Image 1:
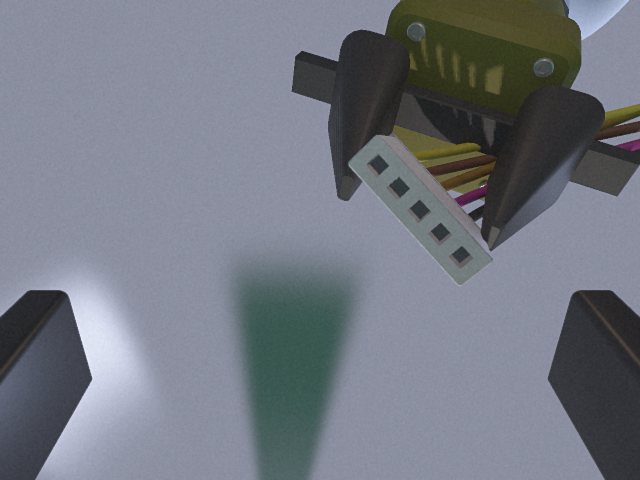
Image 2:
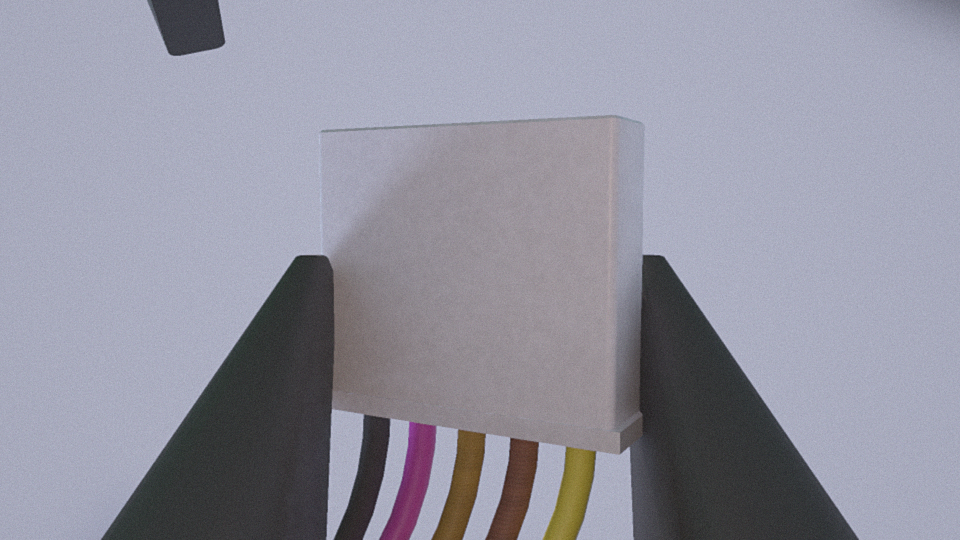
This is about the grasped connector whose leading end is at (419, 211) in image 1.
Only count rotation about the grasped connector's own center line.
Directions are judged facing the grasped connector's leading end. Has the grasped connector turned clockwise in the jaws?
yes

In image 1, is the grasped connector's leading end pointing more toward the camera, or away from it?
toward

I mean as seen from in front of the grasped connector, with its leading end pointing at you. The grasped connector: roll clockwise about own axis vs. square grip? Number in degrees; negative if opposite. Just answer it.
29

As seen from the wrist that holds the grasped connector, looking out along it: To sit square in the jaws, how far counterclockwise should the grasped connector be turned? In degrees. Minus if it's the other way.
-29

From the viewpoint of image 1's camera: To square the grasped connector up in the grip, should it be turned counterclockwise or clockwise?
counterclockwise
